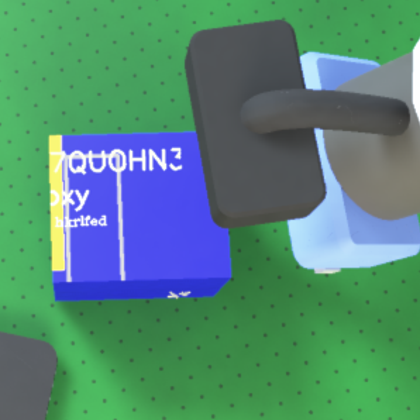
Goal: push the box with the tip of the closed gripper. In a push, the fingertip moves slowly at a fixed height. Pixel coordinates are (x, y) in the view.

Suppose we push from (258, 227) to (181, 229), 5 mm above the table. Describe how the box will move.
It slides along with almost no turn.
